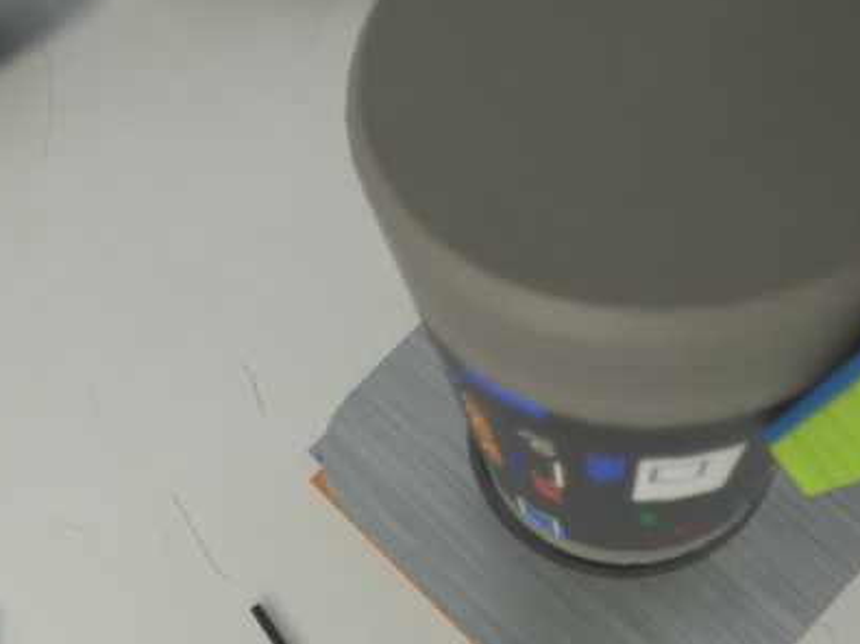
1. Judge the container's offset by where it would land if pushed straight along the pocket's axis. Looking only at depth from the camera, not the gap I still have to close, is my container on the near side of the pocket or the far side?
It's on the near side.
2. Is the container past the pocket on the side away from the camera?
No
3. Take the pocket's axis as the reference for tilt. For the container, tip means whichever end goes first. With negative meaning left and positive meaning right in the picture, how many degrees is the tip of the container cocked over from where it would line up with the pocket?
4°
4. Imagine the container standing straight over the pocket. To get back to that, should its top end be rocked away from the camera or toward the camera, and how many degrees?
Toward the camera, 3 degrees.
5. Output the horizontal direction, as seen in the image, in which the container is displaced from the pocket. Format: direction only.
right
